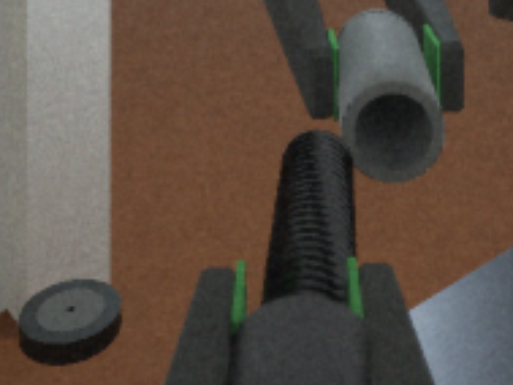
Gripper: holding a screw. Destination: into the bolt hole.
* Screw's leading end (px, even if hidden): [317, 163]
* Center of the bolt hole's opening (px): [393, 132]
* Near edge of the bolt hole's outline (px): [389, 93]
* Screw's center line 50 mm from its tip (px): [308, 325]
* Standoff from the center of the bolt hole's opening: 0.4 mm
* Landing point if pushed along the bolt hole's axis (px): [317, 162]
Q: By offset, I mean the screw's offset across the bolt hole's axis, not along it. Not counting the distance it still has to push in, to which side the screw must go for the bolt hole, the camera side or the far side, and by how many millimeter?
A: To the camera side, 4.9 mm.
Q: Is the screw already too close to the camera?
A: No
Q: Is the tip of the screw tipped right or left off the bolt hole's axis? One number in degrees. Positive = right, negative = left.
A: +2
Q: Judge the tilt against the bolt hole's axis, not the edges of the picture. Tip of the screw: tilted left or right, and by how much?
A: Right by 2°
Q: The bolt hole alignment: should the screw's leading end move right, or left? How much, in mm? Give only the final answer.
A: Right, 17.0 mm
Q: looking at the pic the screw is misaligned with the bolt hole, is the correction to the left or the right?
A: to the right
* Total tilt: 2°
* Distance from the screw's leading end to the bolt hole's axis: 17.7 mm
